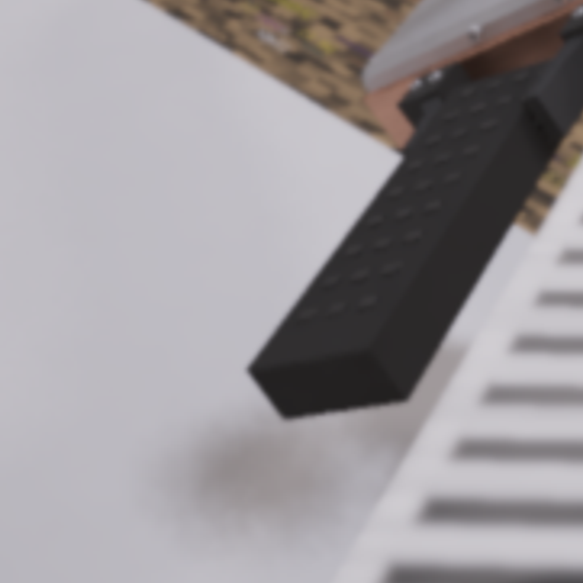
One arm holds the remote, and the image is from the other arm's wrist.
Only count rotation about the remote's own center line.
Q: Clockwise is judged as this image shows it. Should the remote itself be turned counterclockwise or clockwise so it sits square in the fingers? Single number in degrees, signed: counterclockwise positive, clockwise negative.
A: 6
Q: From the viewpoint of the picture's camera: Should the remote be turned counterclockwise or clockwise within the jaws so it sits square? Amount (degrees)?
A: counterclockwise, 6°
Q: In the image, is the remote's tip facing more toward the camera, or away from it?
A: toward
